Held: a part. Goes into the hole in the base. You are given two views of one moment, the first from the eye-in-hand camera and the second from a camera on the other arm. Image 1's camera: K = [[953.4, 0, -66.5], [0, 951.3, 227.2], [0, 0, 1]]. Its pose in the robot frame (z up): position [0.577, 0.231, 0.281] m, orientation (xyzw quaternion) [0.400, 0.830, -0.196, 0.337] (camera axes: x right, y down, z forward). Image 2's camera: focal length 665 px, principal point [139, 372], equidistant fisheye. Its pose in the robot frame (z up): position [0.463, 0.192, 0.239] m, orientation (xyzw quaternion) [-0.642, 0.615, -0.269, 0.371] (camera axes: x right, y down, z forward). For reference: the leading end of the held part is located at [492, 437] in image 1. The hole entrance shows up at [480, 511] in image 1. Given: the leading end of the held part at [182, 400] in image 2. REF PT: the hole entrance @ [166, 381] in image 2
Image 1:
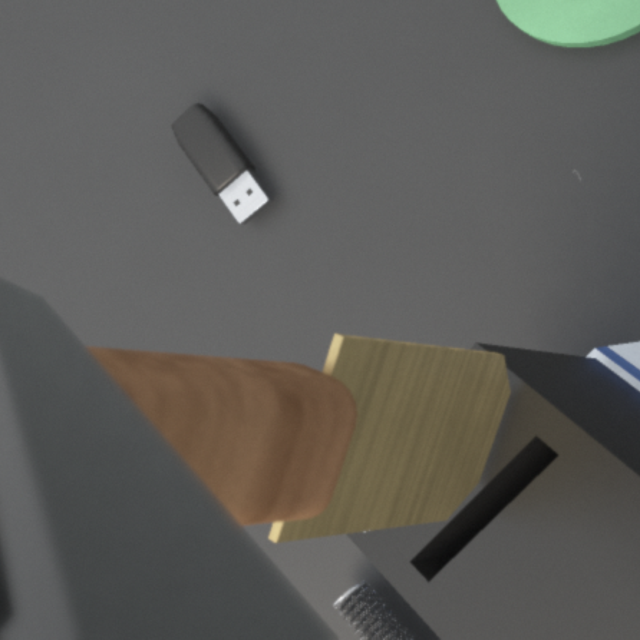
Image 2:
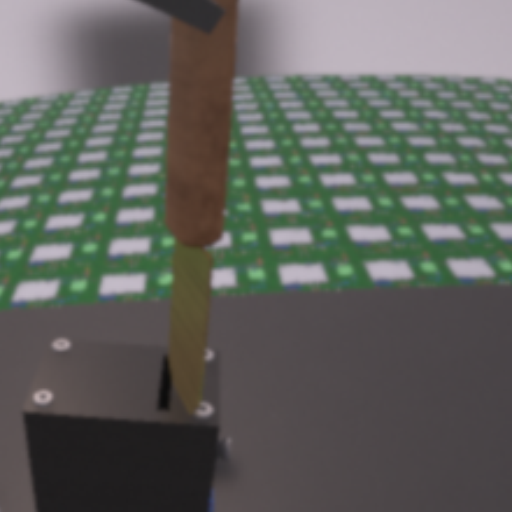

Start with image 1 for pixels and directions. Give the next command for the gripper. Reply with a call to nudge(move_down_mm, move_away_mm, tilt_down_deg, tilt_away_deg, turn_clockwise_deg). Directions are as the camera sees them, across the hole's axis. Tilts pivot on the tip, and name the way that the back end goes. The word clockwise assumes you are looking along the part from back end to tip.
nudge(11.1, 4.8, 0, 0, 22)
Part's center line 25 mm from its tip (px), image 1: [419, 437]
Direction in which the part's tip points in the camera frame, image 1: [0.78, 0.13, 0.62]
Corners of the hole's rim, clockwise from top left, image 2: [163, 354], [174, 355], [169, 411], [156, 410]
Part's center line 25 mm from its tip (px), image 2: [187, 331]
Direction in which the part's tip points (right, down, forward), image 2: [-0.01, 0.80, 0.59]
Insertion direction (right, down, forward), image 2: [-0.01, 0.80, 0.59]
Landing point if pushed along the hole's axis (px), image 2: [182, 403]
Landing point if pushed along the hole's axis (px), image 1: [496, 436]
